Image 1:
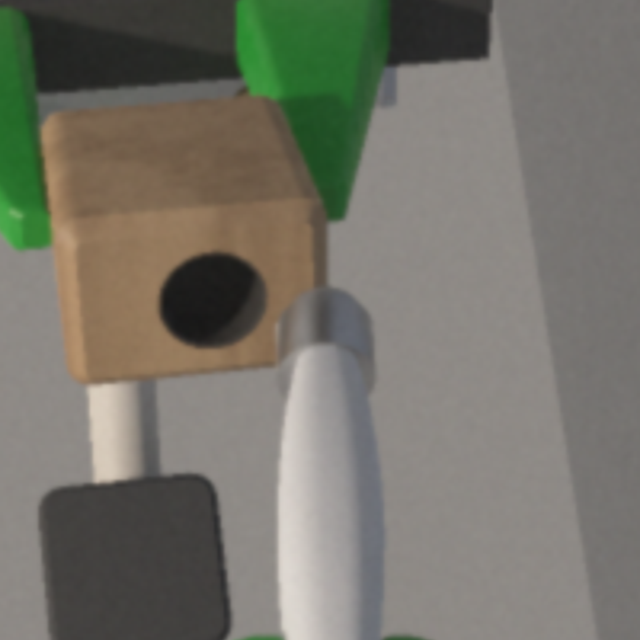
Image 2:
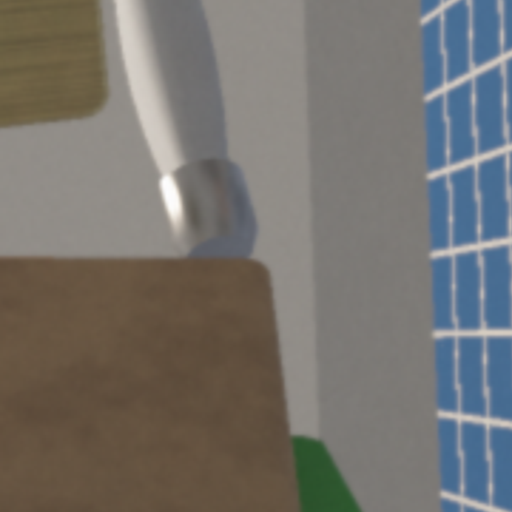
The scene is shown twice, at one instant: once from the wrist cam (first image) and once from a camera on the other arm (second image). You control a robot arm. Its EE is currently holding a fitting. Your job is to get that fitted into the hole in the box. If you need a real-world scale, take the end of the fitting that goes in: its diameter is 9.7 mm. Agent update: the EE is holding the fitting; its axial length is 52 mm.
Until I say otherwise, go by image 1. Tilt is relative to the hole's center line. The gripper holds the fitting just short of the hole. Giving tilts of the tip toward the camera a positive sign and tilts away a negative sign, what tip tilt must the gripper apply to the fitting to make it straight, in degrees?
-9.5°
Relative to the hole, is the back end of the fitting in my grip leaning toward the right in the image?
No
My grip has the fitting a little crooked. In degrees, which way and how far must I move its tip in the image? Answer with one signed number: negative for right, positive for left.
12.3°
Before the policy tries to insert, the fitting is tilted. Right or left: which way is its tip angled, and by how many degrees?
Right, 12.3 degrees
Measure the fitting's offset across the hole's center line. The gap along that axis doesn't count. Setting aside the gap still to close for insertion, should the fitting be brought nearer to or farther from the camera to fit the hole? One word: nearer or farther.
farther
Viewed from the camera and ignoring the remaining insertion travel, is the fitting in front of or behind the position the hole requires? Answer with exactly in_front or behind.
in_front
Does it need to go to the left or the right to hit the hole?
left
